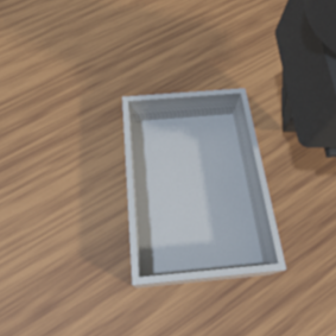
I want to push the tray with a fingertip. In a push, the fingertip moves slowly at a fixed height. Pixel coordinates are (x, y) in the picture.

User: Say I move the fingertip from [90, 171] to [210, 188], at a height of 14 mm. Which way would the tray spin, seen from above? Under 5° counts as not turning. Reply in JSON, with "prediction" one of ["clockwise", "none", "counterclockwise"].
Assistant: {"prediction": "none"}
